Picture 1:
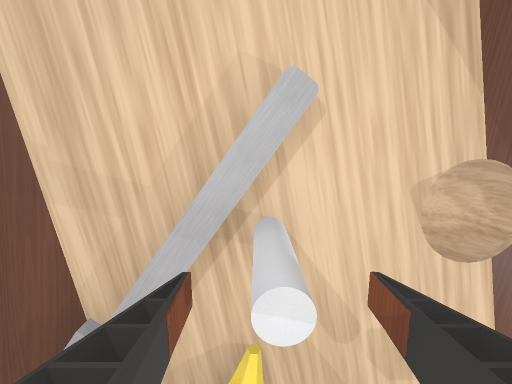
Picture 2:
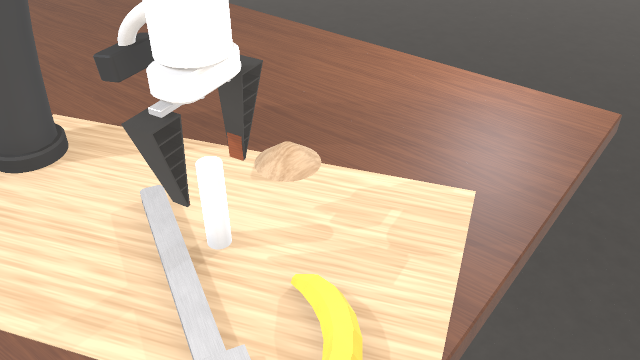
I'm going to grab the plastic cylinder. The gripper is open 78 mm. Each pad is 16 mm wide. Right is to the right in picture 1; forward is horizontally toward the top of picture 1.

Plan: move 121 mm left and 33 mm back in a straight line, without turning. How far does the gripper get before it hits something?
About 28 mm
